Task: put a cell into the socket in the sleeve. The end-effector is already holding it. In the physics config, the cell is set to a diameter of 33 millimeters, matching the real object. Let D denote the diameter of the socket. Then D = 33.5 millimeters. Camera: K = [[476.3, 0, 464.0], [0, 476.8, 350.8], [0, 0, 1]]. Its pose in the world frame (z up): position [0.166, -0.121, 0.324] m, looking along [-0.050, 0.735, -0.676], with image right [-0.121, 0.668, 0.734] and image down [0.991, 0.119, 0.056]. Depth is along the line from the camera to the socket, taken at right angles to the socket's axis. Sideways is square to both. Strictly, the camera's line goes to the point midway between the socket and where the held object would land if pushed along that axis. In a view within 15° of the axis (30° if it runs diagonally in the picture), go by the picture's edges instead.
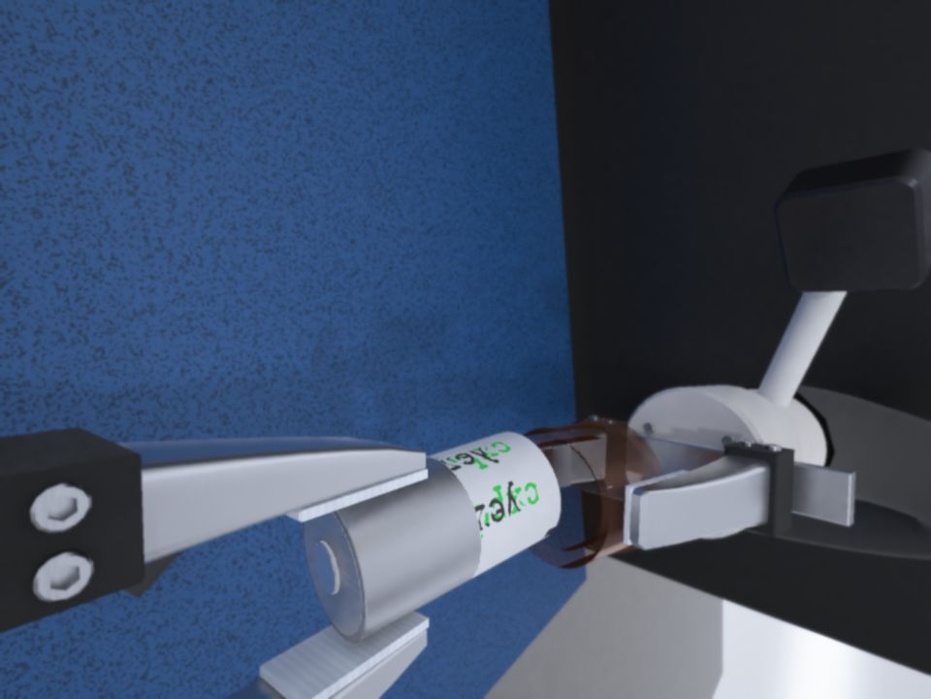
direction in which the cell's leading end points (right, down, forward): [0.77, -0.12, 0.63]
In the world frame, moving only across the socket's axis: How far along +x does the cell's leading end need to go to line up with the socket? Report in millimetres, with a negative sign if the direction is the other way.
4
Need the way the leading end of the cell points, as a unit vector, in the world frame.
[-0.25, 0.96, 0.13]
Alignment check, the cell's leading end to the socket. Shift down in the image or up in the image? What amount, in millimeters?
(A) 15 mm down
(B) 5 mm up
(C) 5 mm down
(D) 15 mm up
C
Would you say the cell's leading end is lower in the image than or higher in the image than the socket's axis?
higher
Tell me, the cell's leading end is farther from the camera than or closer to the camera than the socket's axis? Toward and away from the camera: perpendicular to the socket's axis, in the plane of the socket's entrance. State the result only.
farther
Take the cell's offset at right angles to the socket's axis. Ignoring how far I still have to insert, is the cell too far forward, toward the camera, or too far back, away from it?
It's too far back.
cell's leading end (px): [518, 485]
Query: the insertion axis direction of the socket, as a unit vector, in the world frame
[-0.10, 0.98, 0.14]
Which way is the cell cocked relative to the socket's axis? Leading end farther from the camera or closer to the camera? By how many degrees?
3 degrees closer
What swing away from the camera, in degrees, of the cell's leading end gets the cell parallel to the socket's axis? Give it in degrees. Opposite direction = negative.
3
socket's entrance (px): [550, 496]
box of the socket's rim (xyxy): [512, 442, 596, 552]
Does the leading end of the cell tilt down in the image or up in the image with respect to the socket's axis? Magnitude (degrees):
8 degrees up
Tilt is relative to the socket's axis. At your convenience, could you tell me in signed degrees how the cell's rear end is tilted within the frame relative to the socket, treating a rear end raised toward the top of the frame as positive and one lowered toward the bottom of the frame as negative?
-8°
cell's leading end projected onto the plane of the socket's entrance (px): [541, 480]
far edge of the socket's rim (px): [515, 504]
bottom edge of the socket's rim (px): [566, 552]
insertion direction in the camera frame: [0.77, 0.02, 0.63]
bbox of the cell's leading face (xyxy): [482, 431, 561, 539]
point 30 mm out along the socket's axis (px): [478, 514]
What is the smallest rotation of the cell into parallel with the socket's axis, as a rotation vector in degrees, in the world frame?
[0, 1, -8]
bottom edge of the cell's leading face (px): [538, 539]
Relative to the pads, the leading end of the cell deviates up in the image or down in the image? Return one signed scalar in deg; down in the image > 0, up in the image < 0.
-5
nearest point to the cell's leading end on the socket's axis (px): [527, 502]
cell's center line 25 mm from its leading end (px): [454, 512]
